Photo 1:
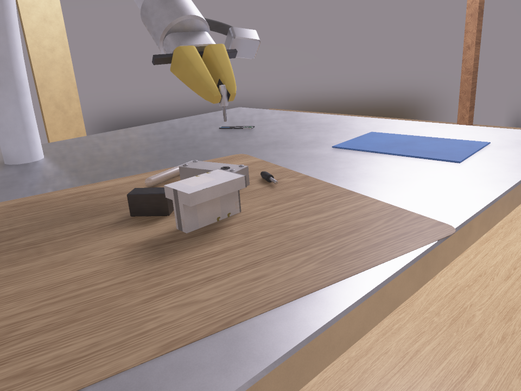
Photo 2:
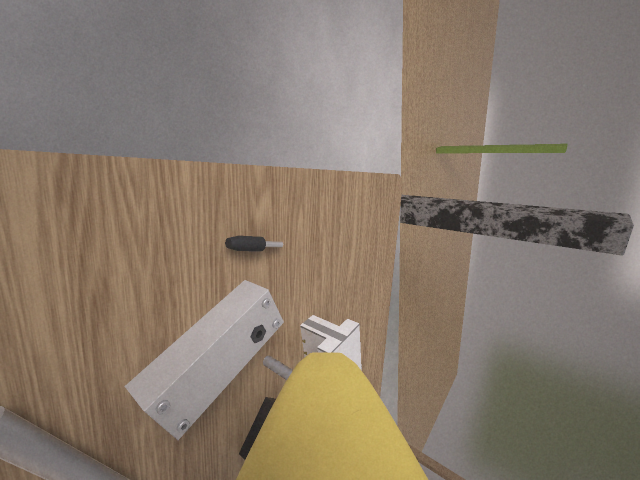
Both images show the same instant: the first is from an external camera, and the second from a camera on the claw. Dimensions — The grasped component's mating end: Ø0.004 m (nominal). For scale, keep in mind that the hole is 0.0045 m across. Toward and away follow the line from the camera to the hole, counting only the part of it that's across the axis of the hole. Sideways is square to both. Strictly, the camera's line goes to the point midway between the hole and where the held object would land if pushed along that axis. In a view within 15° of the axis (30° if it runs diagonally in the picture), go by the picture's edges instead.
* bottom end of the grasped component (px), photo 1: [225, 121]
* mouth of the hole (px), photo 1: [225, 167]
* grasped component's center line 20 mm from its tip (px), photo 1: [223, 104]
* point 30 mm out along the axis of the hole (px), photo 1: [222, 140]
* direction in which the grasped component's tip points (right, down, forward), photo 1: [0.07, 0.94, 0.32]
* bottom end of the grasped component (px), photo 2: [266, 359]
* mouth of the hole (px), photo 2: [259, 334]
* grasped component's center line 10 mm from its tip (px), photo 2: [284, 371]
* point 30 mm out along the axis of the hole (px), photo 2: [297, 355]
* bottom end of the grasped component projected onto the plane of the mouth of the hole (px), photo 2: [203, 320]
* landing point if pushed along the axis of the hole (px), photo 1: [228, 158]
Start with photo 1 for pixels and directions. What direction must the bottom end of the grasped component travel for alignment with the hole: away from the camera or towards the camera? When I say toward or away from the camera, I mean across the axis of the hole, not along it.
towards
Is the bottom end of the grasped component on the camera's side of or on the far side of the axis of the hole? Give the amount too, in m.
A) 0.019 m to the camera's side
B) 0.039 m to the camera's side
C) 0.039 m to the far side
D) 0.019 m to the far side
C
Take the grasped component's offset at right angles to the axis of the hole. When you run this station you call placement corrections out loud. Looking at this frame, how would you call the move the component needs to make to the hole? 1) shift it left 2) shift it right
1
